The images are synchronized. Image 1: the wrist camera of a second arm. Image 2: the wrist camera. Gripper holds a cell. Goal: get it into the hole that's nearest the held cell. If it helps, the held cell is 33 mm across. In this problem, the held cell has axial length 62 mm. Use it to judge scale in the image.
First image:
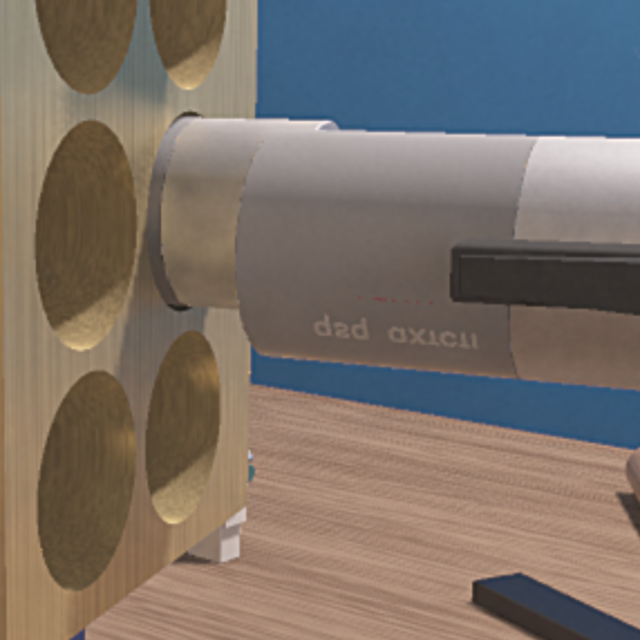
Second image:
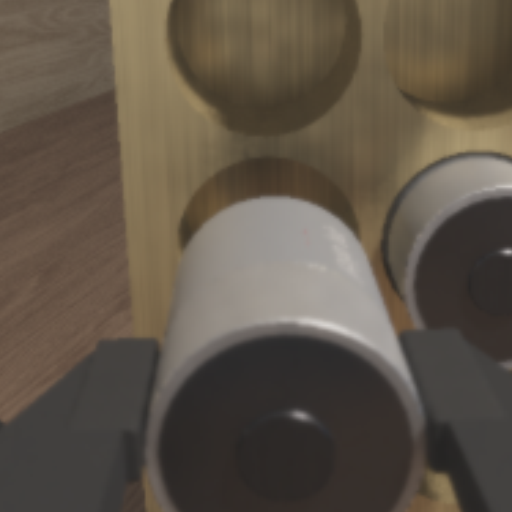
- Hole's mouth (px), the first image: [89, 235]
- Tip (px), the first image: [273, 243]
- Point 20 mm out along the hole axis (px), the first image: [210, 243]
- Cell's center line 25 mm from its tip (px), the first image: [443, 253]
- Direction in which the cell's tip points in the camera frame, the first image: [-0.91, -0.09, 0.41]
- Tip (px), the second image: [273, 293]
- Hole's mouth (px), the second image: [268, 248]
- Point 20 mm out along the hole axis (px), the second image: [270, 279]
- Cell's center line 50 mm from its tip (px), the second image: [282, 415]
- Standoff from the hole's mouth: 29.8 mm
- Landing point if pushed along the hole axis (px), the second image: [270, 245]
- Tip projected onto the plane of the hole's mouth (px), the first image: [90, 232]
